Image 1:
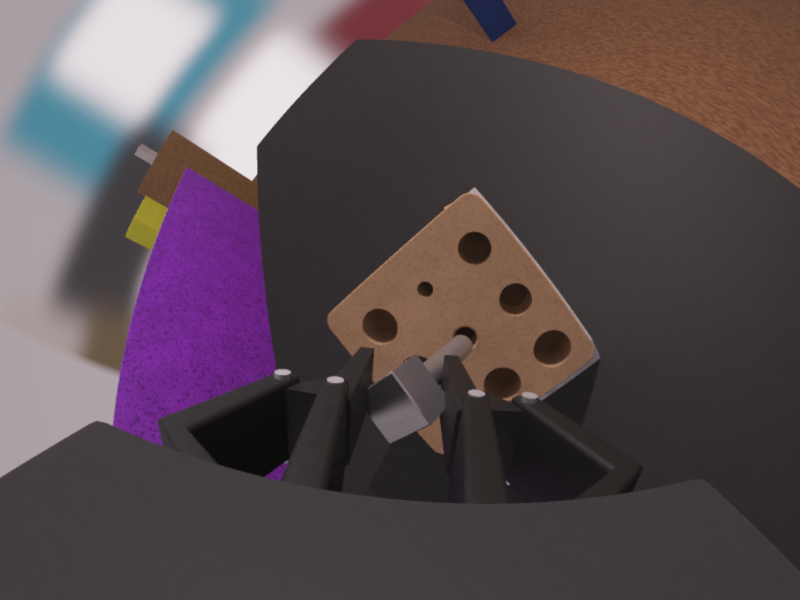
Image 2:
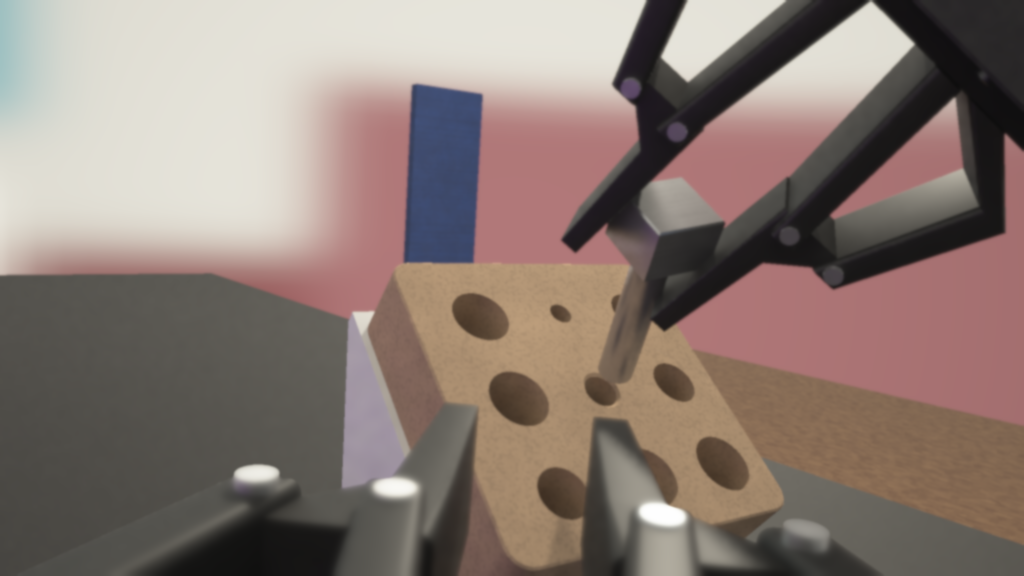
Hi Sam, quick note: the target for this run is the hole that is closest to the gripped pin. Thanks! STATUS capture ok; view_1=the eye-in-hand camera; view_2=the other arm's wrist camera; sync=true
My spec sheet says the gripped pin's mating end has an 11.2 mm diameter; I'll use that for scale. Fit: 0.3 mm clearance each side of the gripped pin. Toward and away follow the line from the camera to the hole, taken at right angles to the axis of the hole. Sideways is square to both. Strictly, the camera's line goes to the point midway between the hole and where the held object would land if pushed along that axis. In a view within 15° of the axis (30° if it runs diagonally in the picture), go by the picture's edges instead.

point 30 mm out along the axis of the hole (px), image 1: (459, 358)
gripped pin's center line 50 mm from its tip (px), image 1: (412, 391)
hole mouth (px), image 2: (601, 389)
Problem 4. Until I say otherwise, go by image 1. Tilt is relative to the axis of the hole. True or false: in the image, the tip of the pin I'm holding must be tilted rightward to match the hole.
False
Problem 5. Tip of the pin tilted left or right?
Right
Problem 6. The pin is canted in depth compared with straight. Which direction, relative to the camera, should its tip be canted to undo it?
Away from the camera
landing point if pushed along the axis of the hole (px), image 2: (599, 389)
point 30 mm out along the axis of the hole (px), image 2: (649, 330)
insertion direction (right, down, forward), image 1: [0.26, -0.18, 0.95]
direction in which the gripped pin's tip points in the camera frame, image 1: [0.51, -0.22, 0.83]
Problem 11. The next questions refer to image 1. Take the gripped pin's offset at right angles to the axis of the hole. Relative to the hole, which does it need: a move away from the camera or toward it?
toward
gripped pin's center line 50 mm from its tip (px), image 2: (656, 248)
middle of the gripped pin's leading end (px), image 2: (615, 370)
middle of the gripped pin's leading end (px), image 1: (461, 345)
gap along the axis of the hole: 0.0104 m
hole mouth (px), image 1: (465, 338)
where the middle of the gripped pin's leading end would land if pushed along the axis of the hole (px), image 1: (463, 339)
